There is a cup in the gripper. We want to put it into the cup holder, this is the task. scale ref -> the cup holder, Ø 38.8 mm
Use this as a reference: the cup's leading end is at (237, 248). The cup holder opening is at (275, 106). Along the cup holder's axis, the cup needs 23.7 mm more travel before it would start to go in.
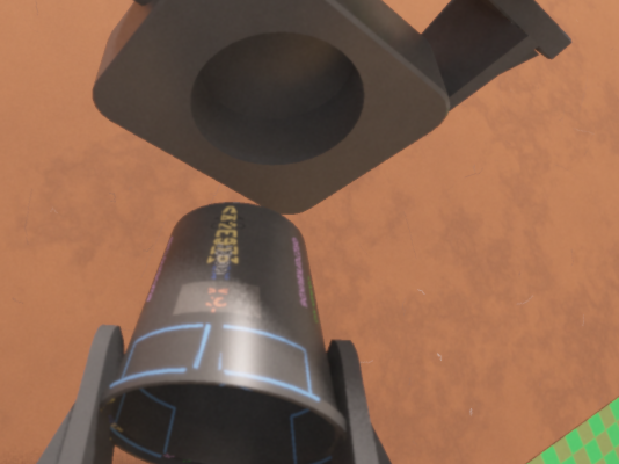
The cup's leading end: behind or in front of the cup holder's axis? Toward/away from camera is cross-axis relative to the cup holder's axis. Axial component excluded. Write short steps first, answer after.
Leading end at (237, 248), cup holder at (275, 106)
Gap along the axis ≈ 23.7 mm
Pushed straight in, it lands at (239, 172)
Its miss has a component of 65.8 px away from the viewer
Scale that way ≈ 2.96 px/mm
Offset = 65.8 / 2.96 = 22.2 mm
Final answer: Behind

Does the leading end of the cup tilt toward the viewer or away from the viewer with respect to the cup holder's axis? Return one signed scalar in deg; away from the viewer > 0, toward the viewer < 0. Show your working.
If it were straight, the cup would be seen about 55° from end-on
It's seen about 52° from end-on
Its back end leans 55 - 52 = 3° toward the viewer, so its leading end points away from the viewer
Final answer: 3

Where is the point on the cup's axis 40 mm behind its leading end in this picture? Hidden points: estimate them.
(221, 422)

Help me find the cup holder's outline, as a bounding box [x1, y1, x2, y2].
[190, 32, 364, 164]

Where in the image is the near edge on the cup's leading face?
(236, 201)

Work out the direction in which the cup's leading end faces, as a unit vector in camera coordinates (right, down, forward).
[0.13, -0.71, 0.69]

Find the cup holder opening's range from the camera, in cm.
12.7 cm

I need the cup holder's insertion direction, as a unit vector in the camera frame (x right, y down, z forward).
[0.08, -0.76, 0.65]

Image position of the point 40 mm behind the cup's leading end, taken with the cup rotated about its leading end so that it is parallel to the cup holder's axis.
(231, 428)

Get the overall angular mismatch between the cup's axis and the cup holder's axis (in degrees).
5°
